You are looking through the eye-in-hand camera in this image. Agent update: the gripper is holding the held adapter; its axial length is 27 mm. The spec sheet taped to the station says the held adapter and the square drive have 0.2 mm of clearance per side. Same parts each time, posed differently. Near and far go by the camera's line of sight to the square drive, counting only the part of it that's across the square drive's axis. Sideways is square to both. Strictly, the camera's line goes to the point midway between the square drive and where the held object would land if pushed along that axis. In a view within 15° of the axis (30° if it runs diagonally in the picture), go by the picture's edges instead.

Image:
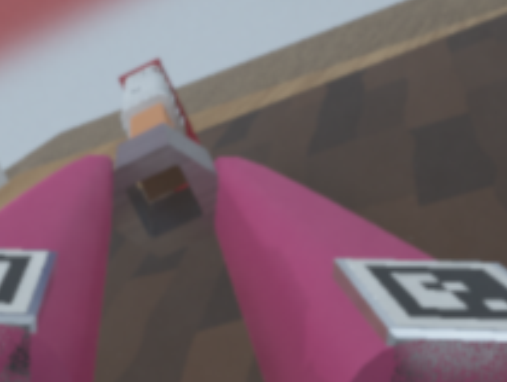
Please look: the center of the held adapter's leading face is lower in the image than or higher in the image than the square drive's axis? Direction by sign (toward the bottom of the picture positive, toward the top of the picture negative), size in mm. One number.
0.1
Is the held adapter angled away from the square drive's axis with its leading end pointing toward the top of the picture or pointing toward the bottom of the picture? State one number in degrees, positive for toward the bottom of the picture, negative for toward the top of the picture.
0
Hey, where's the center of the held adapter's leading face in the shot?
(159, 171)
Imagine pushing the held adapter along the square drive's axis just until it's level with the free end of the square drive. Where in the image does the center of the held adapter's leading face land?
(159, 170)

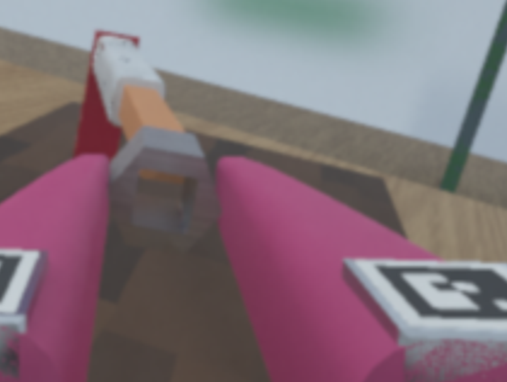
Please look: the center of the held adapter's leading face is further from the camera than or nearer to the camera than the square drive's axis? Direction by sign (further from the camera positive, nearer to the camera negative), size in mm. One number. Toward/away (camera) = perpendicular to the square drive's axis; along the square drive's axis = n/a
-2.0
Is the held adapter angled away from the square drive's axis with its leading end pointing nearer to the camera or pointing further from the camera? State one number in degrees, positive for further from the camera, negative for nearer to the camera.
8
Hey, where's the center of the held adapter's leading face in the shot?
(159, 172)
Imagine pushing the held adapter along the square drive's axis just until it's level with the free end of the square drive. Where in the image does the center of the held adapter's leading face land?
(153, 158)

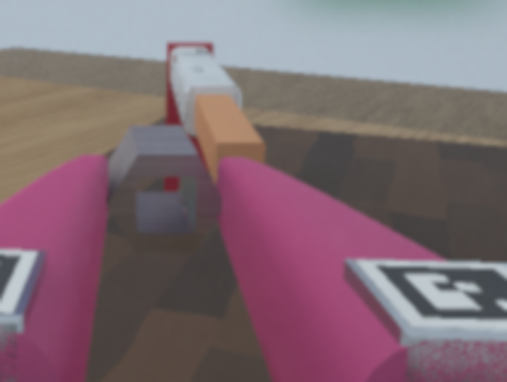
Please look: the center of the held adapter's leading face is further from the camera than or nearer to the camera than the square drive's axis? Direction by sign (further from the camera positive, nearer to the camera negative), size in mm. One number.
-7.5
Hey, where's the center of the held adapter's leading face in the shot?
(154, 168)
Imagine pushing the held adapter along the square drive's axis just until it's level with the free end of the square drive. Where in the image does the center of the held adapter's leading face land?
(154, 162)

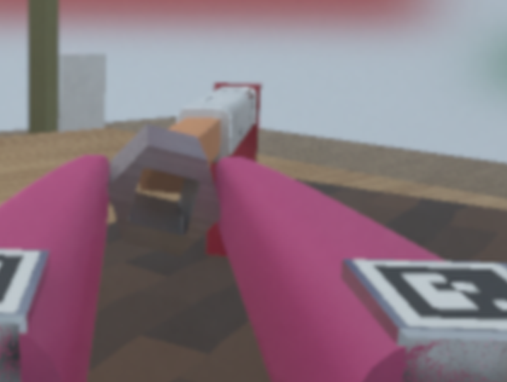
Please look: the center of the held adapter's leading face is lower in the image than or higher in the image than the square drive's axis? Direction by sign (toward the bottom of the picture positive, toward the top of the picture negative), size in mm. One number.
0.1
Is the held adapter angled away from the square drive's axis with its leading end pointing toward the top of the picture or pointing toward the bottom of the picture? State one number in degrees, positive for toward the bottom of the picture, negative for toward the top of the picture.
-3
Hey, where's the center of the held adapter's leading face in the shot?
(160, 172)
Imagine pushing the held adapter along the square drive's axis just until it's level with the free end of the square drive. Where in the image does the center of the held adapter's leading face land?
(163, 169)

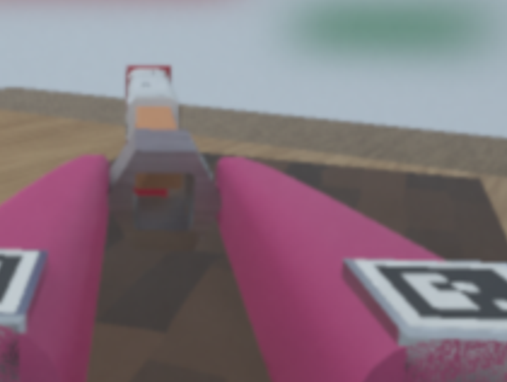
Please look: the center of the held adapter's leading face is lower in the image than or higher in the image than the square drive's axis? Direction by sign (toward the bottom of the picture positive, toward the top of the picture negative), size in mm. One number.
0.1
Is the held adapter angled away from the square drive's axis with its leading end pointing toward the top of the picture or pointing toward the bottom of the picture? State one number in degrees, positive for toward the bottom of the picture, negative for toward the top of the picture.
0
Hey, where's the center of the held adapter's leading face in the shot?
(159, 172)
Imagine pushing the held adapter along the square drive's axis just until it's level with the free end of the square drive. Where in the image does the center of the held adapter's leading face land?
(159, 166)

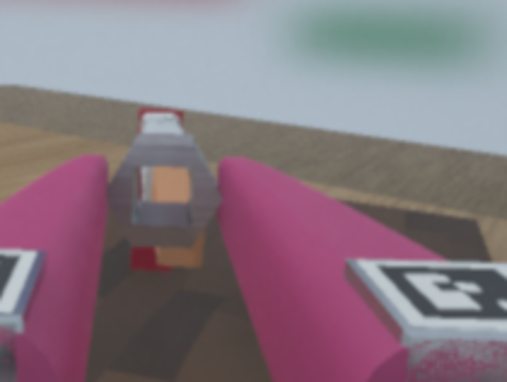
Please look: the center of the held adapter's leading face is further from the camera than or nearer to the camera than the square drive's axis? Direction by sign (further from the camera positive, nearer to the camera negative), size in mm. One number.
-23.3
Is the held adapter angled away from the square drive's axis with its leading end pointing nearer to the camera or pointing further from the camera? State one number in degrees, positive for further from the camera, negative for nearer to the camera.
6
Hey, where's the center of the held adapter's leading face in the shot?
(164, 177)
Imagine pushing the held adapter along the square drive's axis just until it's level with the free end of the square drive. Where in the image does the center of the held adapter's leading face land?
(162, 167)

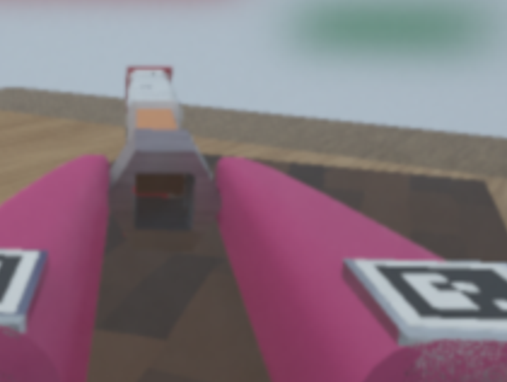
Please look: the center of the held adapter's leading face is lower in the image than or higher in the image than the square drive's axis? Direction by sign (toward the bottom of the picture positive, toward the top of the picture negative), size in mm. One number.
0.0
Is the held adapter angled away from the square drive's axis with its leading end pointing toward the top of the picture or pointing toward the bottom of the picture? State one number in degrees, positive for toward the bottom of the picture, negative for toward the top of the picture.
0
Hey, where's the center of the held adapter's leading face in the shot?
(160, 172)
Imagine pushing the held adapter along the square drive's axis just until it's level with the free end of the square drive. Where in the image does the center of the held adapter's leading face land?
(159, 171)

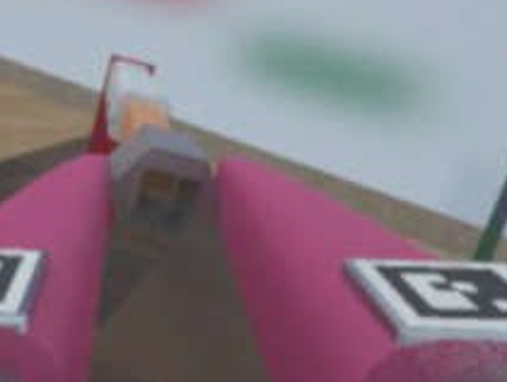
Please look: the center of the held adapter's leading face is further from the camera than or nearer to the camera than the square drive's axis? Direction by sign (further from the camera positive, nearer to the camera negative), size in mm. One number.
0.0
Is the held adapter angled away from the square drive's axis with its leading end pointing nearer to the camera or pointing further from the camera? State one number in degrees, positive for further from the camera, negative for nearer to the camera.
0
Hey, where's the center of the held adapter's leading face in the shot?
(155, 170)
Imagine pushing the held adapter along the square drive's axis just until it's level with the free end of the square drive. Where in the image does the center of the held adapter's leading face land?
(154, 168)
